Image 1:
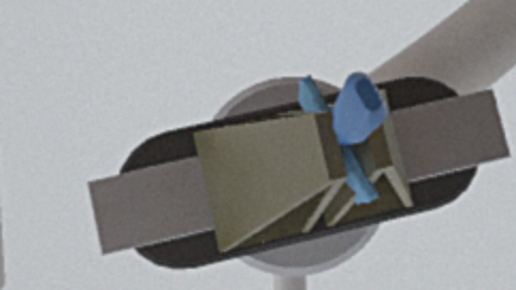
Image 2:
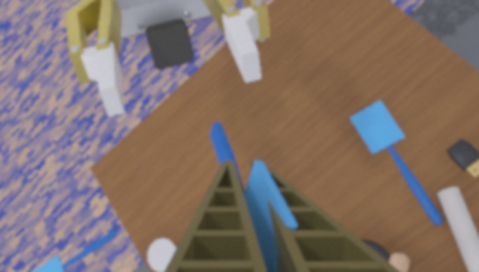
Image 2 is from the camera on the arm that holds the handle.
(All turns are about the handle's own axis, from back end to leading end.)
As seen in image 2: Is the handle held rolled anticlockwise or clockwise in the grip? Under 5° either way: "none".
clockwise
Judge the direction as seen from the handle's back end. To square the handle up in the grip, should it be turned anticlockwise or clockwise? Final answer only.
anticlockwise
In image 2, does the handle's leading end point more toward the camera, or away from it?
away
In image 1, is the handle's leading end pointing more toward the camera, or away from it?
toward
